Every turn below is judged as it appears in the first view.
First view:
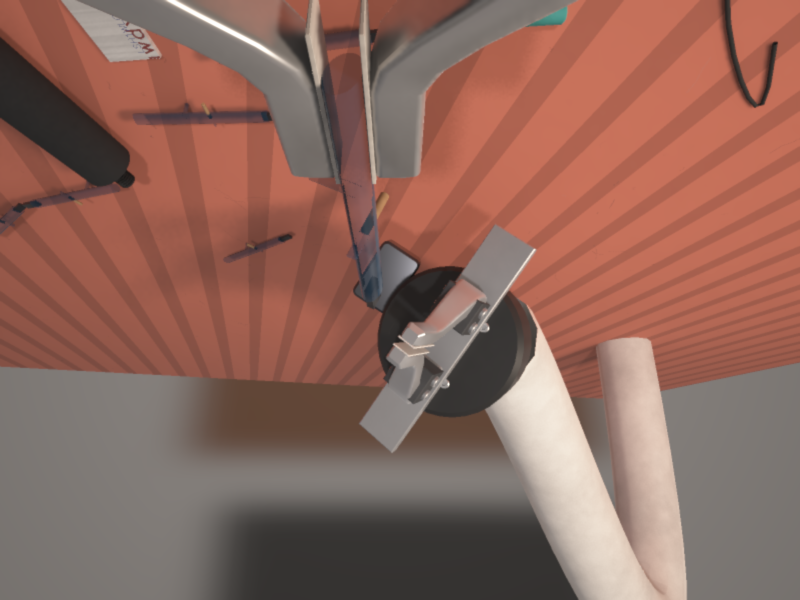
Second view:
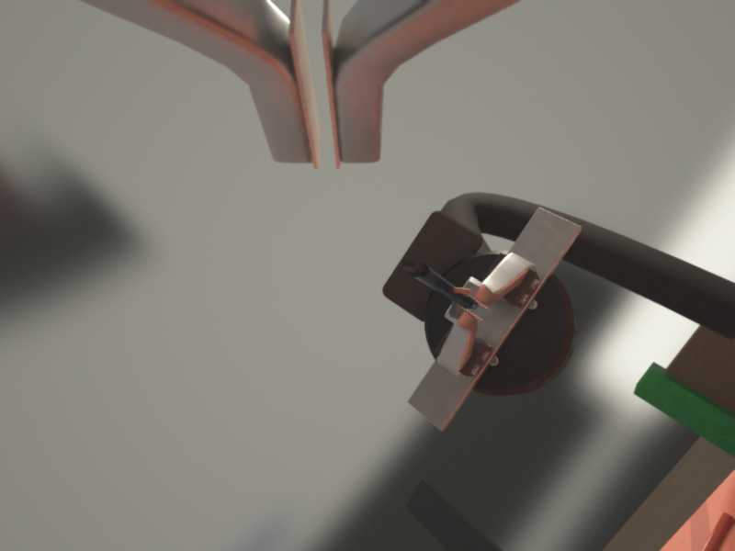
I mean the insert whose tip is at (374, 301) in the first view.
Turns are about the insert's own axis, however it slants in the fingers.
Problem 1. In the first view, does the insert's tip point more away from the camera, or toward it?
away
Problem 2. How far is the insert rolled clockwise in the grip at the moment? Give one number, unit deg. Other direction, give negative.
24
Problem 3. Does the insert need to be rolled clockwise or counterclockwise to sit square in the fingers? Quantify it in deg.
24° counterclockwise
